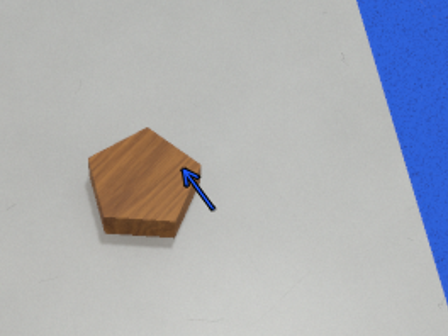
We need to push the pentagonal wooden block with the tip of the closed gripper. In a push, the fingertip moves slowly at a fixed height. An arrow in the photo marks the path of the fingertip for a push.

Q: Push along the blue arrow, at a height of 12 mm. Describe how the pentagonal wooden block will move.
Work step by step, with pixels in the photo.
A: The push goes from [212, 208] to [184, 170].
In the photo, it goes mostly up.
The center of mass is at [143, 185].
The push's line passes right of the center of mass.
Pushing up, right of the center of mass, turns it counterclockwise.
Answer: It slides, and turns counterclockwise by about 30° (seen from above).
